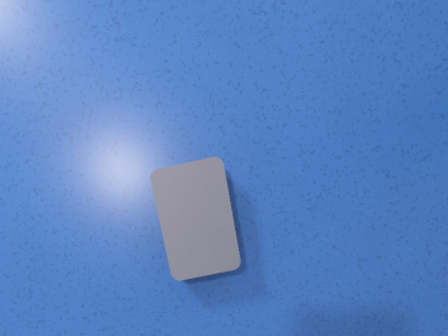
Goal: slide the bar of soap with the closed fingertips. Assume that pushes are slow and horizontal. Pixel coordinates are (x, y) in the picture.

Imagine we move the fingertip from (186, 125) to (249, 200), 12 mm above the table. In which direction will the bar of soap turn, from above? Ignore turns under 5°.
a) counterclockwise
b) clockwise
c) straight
b
